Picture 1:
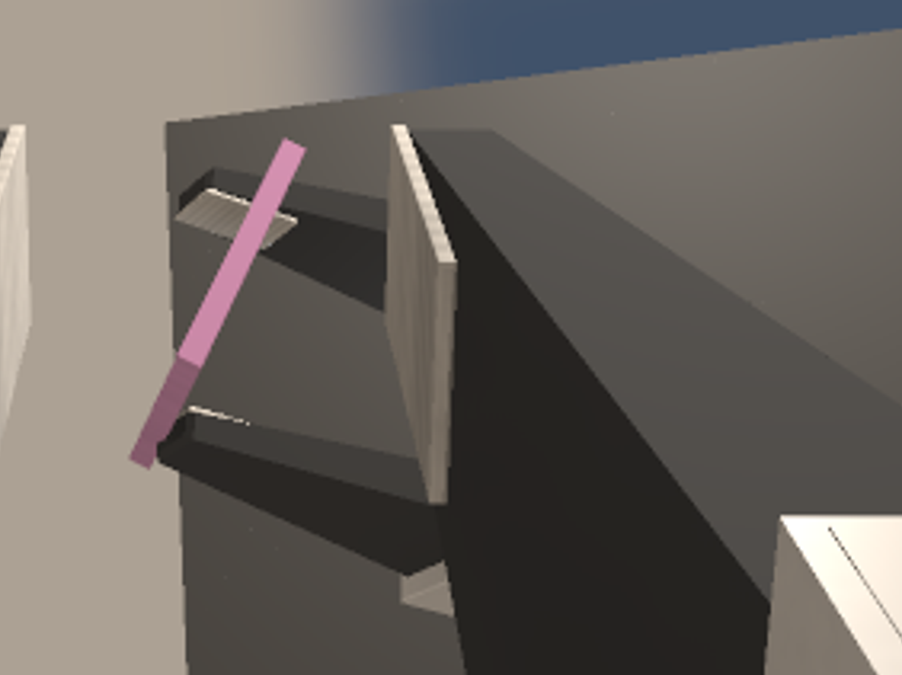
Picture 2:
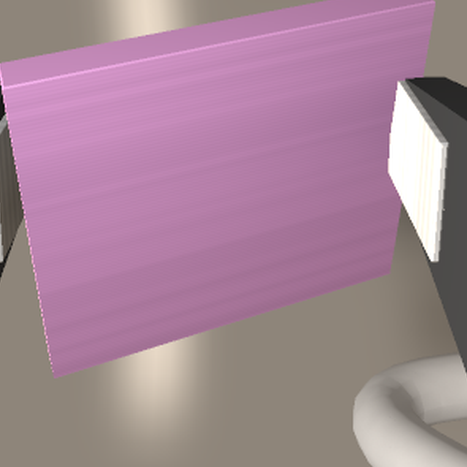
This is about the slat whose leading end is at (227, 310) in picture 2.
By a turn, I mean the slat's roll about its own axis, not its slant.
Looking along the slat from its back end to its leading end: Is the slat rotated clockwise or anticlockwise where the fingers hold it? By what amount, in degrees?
20° anticlockwise
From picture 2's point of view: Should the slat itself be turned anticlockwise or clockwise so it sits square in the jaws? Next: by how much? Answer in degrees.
20° clockwise
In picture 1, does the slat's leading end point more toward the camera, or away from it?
Toward
